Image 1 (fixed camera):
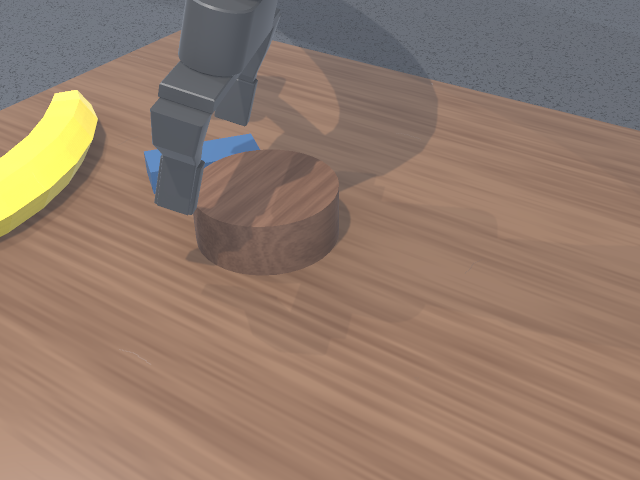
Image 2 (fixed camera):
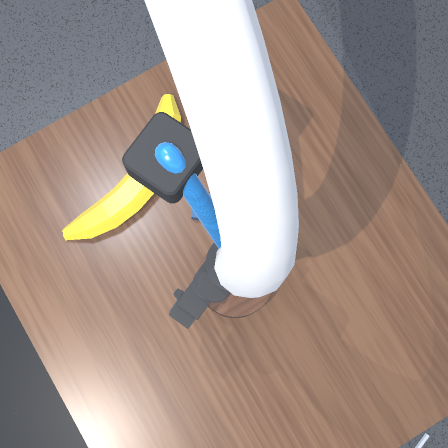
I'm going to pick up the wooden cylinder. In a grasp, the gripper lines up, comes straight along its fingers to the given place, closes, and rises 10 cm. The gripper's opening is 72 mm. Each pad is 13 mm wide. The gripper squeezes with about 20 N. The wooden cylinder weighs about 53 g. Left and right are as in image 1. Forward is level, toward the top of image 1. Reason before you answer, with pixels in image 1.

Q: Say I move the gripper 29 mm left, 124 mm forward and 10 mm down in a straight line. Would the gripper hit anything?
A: Path of the gripper's tip: (206, 158) to (183, 69)
Height above the table: 37 mm to 27 mm
Nothing is in the way.
Answer: No
